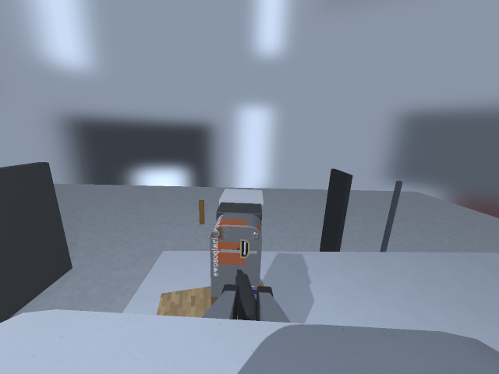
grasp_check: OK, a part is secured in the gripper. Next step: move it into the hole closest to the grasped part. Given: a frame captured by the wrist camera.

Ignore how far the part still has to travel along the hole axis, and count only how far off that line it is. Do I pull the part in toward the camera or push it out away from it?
Pull it in toward the camera, 2.4 mm.

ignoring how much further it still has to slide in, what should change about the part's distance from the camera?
make it closer

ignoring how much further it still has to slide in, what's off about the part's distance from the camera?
it's too far

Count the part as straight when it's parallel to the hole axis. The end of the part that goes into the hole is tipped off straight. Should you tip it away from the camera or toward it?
toward

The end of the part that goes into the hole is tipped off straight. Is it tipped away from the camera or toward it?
away

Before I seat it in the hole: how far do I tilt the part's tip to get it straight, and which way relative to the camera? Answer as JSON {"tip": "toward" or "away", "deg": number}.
{"tip": "toward", "deg": 16}

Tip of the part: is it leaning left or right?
Left.
